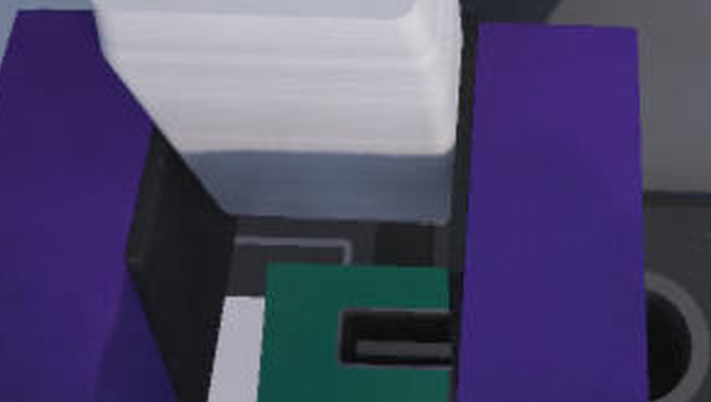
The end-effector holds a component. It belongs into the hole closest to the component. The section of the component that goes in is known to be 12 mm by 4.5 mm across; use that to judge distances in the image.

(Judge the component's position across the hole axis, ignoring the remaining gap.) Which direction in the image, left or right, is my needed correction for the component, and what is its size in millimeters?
Right, 1.7 mm

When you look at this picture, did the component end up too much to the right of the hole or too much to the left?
left

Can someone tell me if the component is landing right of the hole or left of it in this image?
It's landing left of it.

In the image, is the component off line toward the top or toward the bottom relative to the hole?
Toward the top
